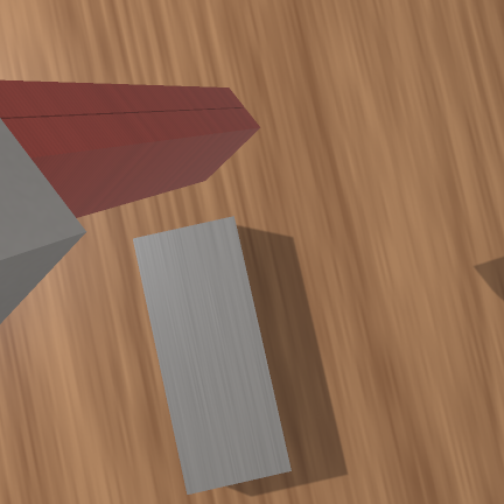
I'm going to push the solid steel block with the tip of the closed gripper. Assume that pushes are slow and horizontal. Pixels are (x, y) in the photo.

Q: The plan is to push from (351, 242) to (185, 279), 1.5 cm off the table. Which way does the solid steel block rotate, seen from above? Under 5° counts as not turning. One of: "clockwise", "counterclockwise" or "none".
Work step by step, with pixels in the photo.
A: In the photo, it goes mostly left.
The center of mass is at (212, 350).
The push's line passes above the center of mass.
Pushing left, above the center of mass, turns it counterclockwise.
Answer: counterclockwise
